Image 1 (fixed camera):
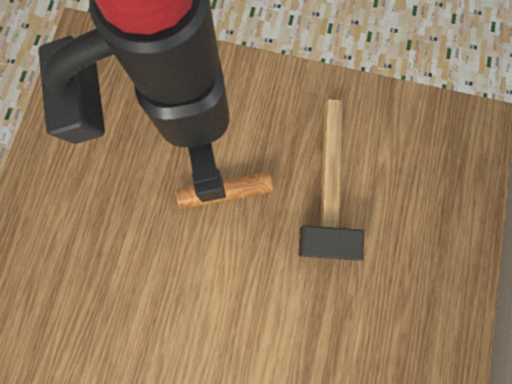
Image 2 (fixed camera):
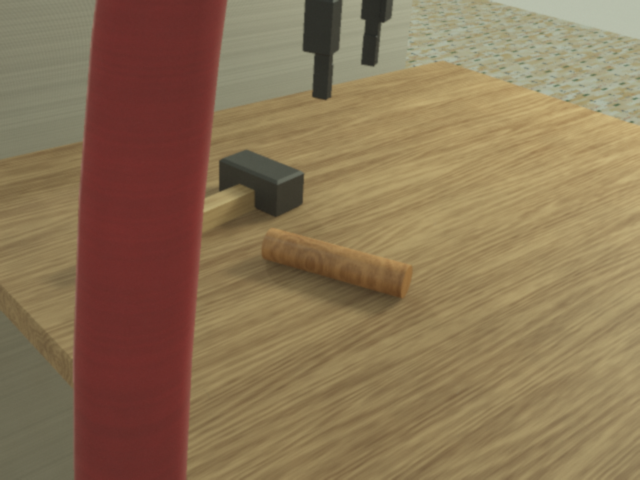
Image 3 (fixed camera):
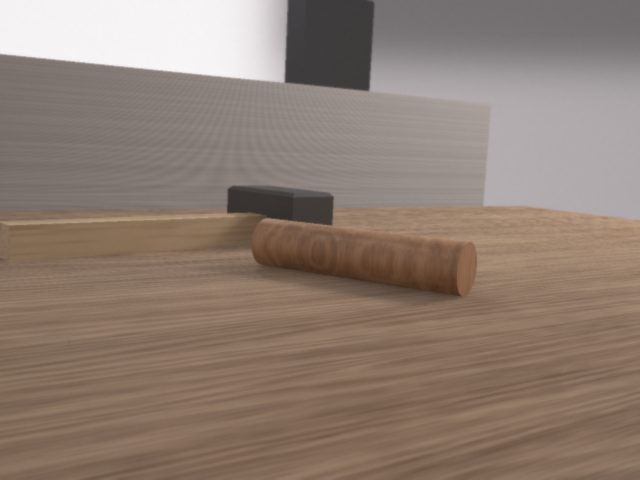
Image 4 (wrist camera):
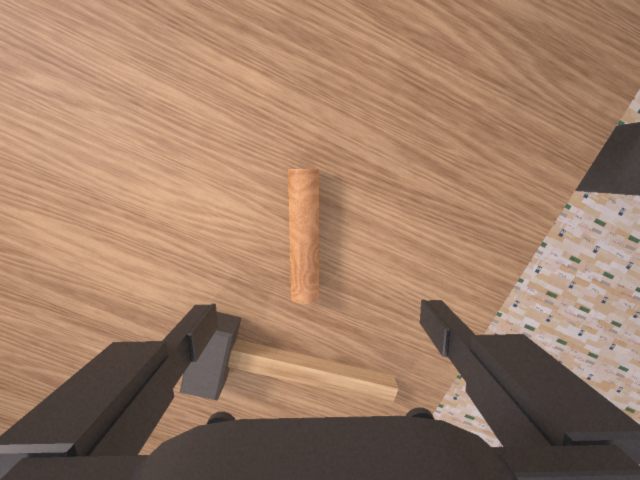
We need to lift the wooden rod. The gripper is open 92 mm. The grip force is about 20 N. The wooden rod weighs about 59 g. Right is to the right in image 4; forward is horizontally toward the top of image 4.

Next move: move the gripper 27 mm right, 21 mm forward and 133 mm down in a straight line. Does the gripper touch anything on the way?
No.
